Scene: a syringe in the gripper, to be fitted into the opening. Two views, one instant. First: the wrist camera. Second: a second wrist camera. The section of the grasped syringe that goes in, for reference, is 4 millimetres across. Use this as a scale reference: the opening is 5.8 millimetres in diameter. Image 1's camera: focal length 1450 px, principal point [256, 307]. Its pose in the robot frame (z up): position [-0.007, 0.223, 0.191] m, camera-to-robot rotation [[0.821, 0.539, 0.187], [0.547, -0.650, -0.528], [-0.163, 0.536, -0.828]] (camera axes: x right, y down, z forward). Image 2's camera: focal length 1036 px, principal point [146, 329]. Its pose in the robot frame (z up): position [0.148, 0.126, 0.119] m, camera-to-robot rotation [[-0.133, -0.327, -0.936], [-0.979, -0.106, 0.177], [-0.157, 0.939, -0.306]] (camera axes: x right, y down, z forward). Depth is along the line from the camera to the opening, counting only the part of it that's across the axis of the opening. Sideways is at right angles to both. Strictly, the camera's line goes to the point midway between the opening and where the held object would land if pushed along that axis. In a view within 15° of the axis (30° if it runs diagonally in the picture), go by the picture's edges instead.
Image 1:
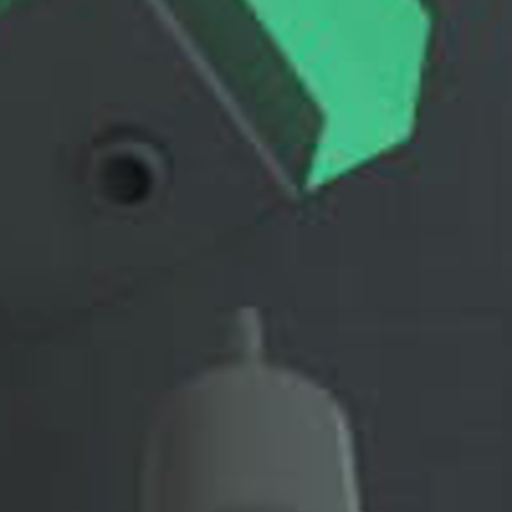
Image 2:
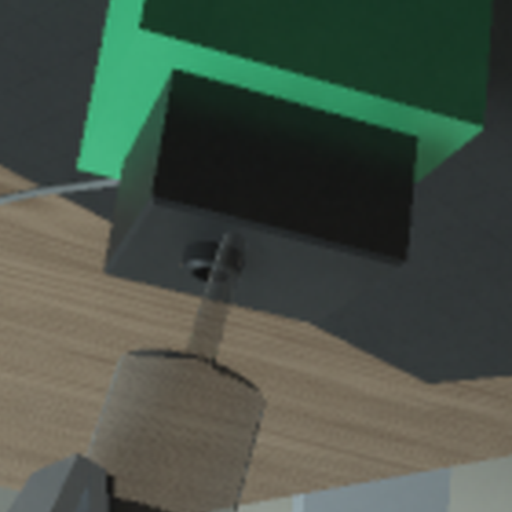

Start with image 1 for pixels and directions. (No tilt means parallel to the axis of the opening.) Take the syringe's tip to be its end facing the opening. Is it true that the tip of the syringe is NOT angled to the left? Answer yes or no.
no

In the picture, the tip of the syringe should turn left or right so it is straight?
right

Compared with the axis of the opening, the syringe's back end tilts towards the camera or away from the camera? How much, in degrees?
4.4° towards

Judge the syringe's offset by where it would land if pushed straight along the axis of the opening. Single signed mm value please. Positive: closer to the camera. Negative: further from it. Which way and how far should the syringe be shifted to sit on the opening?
9.2

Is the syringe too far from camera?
Yes

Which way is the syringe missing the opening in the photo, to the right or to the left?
It's missing it to the right.
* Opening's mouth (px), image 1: [124, 180]
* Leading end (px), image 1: [243, 319]
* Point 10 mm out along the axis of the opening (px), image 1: [99, 228]
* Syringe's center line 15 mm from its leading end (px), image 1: [247, 402]
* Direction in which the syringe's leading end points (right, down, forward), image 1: [-0.03, -0.53, 0.84]
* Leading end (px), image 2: [235, 239]
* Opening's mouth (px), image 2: [210, 275]
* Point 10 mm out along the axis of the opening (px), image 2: [201, 337]
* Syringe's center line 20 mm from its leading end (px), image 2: [195, 371]
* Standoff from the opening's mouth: 2.0 mm
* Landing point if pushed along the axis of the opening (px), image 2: [237, 225]
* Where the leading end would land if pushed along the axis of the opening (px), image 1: [246, 309]

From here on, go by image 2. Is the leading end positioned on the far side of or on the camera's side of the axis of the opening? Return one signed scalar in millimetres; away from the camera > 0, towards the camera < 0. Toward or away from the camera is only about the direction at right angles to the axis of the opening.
-19.3

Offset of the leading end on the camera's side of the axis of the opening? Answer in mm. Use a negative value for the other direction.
19.3
